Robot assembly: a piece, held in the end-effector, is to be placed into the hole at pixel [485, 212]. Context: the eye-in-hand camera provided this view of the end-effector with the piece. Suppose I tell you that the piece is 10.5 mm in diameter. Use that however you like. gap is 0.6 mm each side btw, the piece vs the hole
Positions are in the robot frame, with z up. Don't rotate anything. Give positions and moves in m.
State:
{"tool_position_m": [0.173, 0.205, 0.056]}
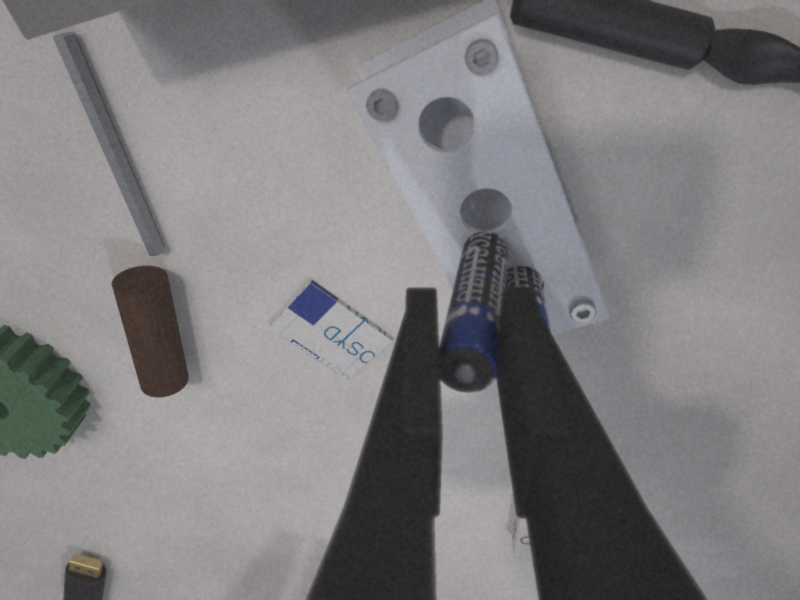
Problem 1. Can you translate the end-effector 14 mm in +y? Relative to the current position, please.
[0.000, 0.014, 0.000]
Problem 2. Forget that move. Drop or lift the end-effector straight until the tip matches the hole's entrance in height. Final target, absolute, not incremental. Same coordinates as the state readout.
[0.173, 0.205, 0.054]
